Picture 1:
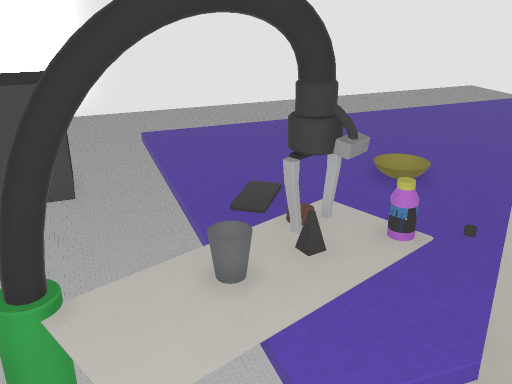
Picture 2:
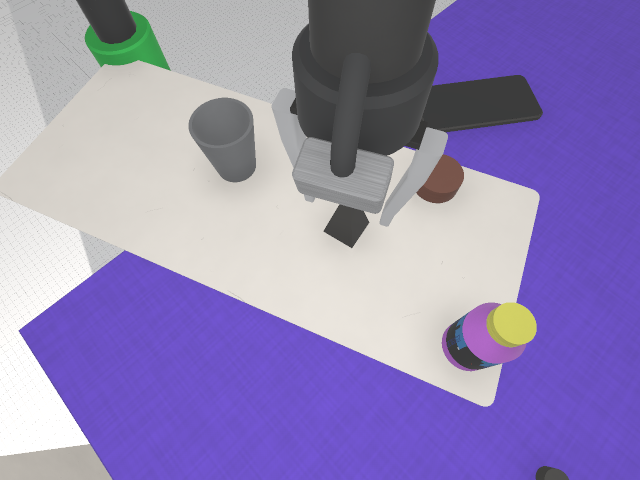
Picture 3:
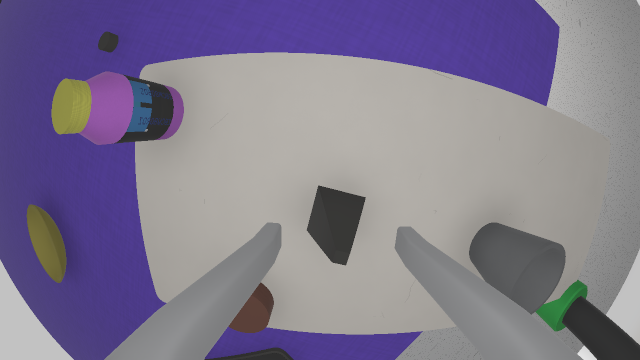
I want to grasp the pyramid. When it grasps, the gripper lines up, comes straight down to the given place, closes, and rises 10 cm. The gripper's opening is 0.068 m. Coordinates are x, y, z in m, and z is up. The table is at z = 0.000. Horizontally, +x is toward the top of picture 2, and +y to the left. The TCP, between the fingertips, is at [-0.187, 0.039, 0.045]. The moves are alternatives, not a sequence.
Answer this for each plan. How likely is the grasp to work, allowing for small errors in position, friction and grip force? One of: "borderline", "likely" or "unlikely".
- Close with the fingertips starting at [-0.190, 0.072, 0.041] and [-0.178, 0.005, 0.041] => likely
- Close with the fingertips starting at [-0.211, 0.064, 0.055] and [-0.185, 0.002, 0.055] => unlikely
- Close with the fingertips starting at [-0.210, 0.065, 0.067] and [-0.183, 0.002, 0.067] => unlikely
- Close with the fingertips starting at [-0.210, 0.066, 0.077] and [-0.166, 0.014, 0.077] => unlikely
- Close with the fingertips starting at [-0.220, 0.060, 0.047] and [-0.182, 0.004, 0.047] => unlikely
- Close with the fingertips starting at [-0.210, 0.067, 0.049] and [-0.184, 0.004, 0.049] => unlikely
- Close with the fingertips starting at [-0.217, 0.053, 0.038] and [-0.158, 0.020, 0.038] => likely
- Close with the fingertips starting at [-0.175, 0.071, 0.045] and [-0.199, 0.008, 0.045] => likely
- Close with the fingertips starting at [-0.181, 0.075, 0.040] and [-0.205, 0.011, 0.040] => likely
